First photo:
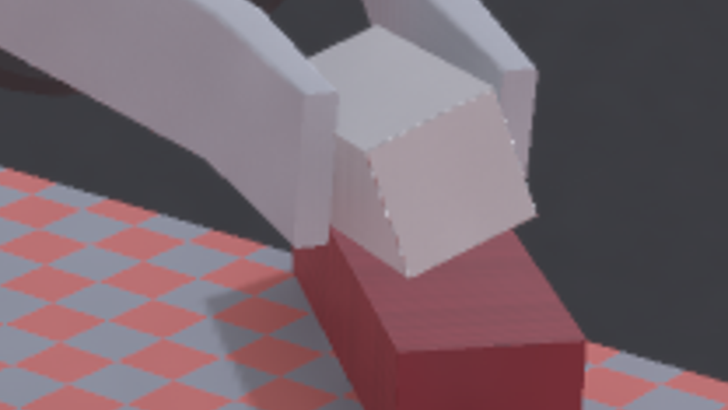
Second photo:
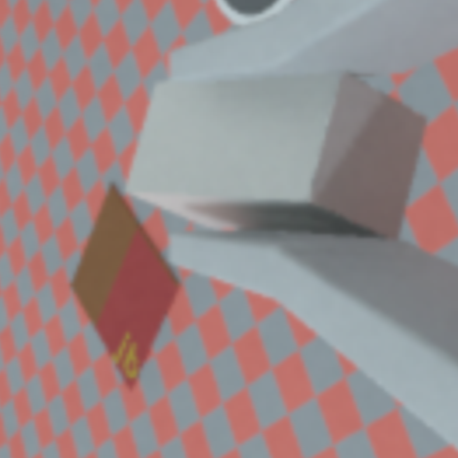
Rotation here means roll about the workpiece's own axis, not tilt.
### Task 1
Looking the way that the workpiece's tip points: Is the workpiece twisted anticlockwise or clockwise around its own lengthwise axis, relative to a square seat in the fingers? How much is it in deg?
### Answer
Clockwise, 19.6°
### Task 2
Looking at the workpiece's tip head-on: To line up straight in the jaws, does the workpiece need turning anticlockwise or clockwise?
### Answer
Clockwise
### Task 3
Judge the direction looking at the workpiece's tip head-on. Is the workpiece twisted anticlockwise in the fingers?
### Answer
Yes
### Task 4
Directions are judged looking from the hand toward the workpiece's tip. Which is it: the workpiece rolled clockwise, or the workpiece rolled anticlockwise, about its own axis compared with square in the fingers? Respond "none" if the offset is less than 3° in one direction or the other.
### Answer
Clockwise
